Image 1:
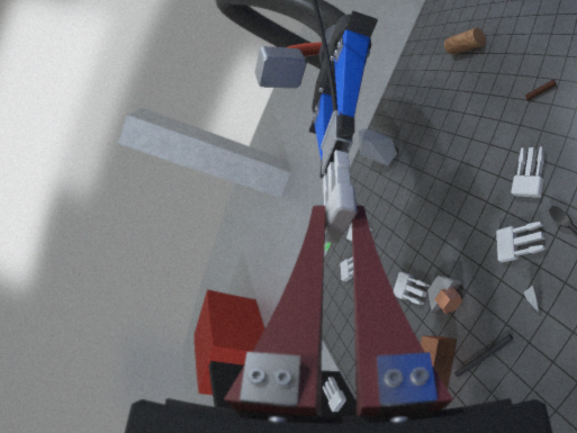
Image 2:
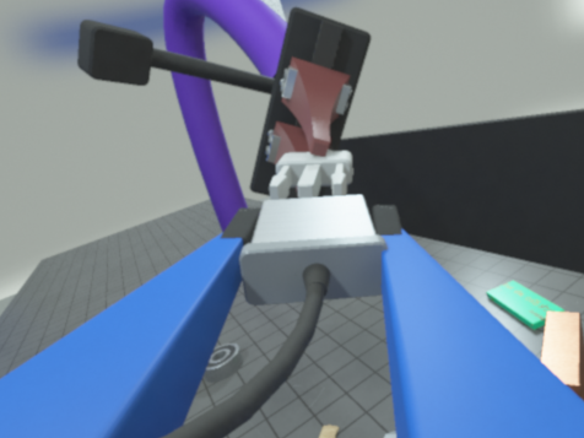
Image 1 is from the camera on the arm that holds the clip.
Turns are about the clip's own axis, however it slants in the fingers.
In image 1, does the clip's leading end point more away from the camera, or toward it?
Away
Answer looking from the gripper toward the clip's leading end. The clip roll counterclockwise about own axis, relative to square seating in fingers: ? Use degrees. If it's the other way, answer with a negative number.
-19
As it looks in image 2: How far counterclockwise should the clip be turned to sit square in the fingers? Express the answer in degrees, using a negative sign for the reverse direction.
-19
